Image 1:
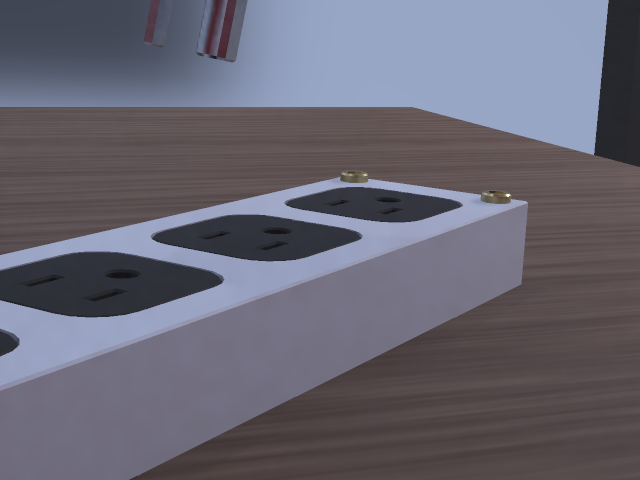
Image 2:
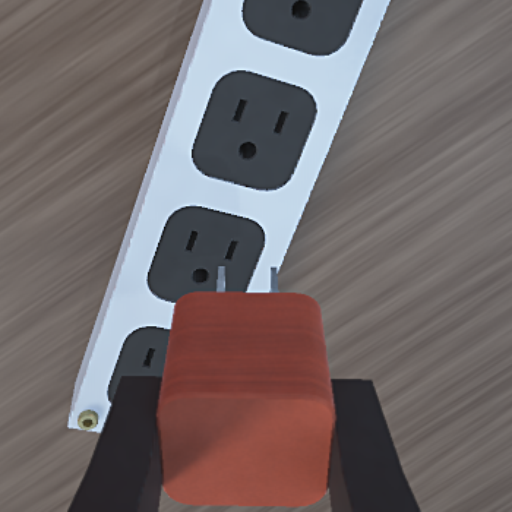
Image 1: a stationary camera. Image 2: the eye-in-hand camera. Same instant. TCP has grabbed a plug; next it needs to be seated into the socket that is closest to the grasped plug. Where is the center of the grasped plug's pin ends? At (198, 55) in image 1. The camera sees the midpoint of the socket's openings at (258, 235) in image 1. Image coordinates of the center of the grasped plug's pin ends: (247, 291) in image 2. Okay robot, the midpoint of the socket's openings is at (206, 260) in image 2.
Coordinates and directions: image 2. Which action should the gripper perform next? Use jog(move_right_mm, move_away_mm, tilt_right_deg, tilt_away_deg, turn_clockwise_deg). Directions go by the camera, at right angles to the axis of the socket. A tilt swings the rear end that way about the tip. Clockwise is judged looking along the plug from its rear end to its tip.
jog(-9.7, 11.4, 9, -6, 20)
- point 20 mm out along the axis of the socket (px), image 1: (262, 127)
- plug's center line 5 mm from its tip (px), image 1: (204, 26)
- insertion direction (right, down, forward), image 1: [-0.04, 0.98, 0.22]
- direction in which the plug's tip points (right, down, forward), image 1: [-0.20, 0.97, 0.13]
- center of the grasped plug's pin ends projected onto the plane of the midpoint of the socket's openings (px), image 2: (232, 222)
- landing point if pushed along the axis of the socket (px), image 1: (194, 245)
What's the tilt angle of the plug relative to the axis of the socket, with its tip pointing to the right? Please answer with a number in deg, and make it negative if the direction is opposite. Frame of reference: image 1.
-10
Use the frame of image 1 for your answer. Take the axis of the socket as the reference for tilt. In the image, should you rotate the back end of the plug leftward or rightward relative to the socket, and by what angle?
Leftward, 10°
